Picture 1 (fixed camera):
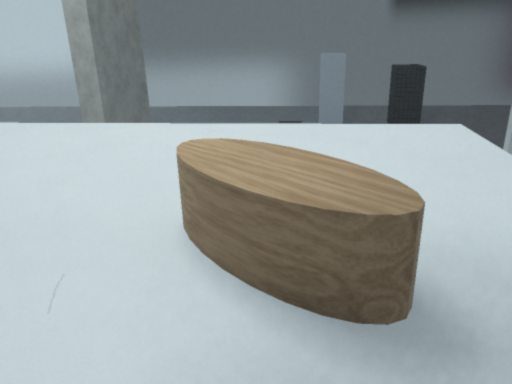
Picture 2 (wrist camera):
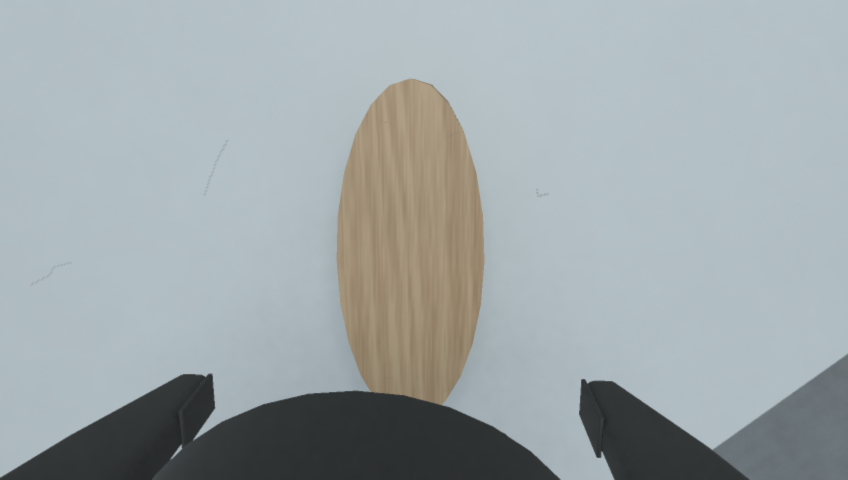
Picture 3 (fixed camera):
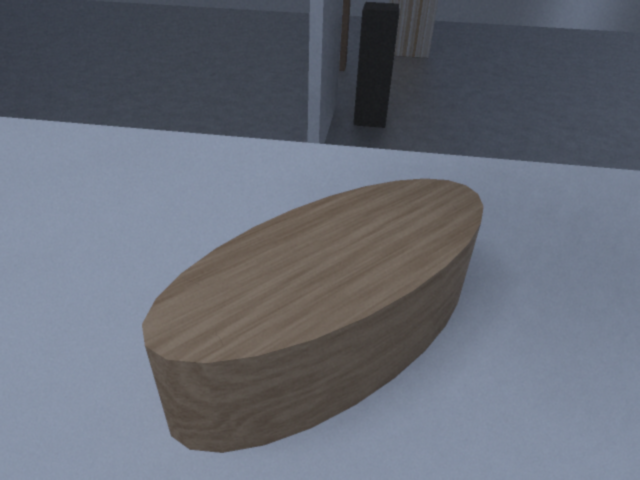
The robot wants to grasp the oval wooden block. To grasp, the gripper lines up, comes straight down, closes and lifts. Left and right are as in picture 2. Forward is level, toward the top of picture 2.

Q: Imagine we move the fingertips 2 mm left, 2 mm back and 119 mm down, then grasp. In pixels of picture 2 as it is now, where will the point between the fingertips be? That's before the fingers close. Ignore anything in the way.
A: (412, 261)

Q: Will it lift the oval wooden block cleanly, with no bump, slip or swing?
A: Yes.

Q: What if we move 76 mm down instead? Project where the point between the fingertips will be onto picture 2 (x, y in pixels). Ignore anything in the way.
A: (411, 289)

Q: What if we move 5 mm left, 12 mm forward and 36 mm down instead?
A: (387, 294)
